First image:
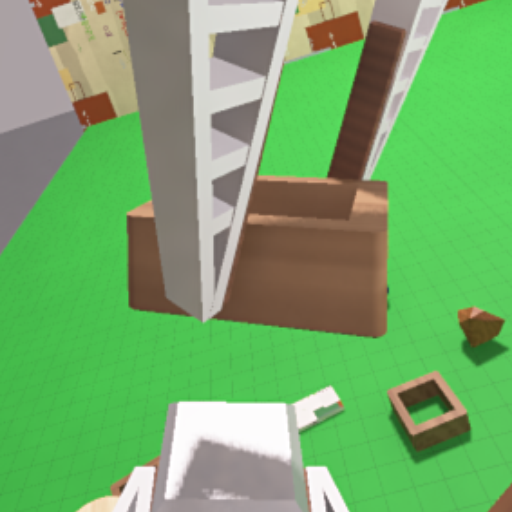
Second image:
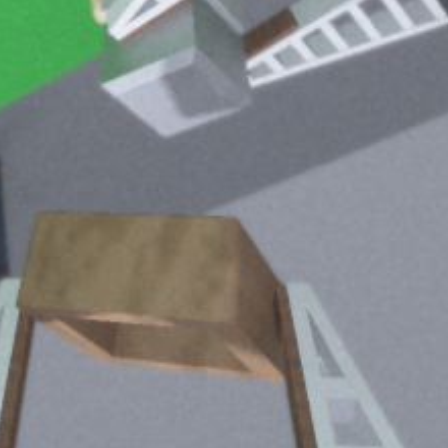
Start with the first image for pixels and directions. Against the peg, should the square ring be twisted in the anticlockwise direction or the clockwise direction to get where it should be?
anticlockwise
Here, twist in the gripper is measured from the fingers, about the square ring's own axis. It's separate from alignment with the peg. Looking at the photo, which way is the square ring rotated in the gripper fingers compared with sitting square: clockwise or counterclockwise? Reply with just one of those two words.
counterclockwise
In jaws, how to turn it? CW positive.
+19°
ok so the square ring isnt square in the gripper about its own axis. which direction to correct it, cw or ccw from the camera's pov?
cw
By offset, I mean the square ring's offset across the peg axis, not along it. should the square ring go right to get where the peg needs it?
no
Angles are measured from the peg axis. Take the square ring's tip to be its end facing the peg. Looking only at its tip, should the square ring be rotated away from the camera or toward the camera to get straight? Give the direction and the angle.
Away from the camera, 10°
